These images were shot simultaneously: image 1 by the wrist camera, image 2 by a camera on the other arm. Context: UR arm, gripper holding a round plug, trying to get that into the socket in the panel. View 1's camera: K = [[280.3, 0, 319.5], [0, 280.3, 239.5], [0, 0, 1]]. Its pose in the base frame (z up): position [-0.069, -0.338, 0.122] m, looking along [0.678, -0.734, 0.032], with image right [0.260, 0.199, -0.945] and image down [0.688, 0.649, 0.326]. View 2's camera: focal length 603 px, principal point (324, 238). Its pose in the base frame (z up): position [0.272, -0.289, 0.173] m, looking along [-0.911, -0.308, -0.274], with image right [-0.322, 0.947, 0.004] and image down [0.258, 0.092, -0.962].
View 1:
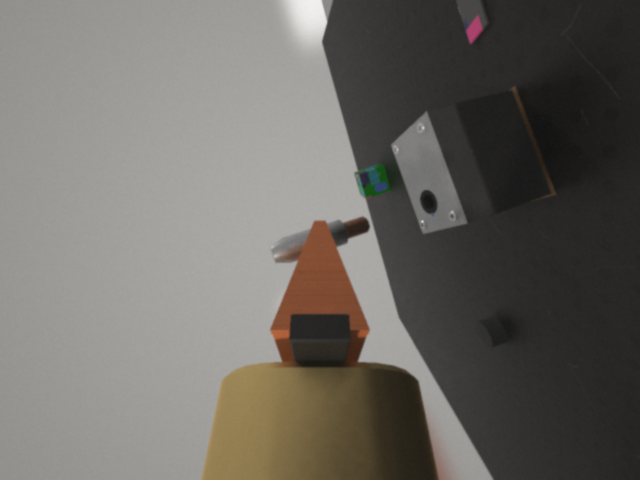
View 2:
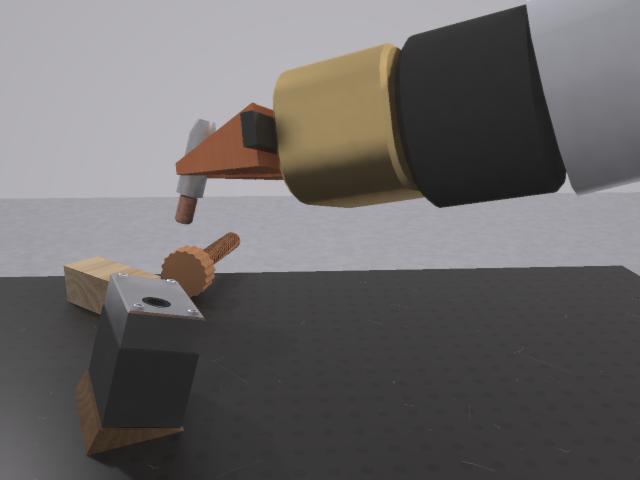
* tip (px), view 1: (366, 223)
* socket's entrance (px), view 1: (428, 202)
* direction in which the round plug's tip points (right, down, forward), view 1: [0.92, -0.31, 0.25]
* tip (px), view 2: (182, 222)
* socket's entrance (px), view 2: (156, 302)
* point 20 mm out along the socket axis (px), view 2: (165, 263)
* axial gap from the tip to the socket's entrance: 41.2 mm
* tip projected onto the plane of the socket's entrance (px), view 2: (164, 303)
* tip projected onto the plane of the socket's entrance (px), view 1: (432, 201)

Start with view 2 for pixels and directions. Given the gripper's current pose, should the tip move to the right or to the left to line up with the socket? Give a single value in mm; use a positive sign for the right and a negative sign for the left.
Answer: -3.6

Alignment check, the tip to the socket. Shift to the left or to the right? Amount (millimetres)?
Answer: left, 3.6 mm
